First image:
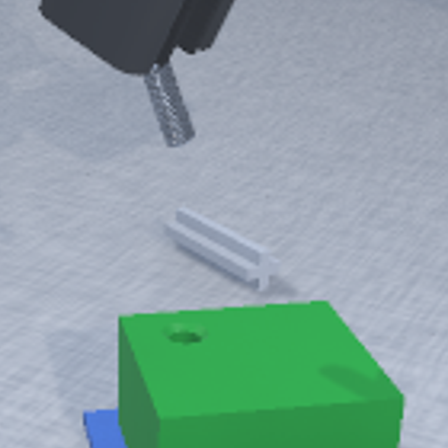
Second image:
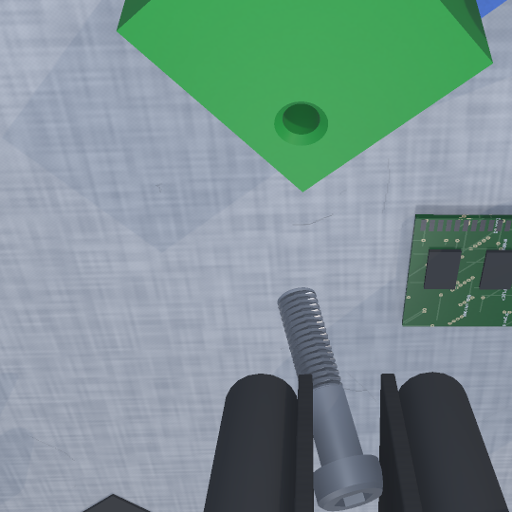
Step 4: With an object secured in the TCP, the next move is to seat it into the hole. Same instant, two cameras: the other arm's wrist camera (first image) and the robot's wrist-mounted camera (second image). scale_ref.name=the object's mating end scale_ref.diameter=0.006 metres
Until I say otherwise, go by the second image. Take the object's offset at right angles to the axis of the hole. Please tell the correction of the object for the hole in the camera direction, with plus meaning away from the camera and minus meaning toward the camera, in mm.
-3 mm

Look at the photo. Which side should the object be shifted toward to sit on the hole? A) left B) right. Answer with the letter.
B

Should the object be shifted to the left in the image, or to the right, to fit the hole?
It should be shifted to the right.

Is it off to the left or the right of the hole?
left

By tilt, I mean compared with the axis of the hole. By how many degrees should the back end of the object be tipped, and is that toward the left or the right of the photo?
14°, toward the left.

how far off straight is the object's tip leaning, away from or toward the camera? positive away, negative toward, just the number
-15°

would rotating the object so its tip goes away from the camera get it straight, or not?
yes
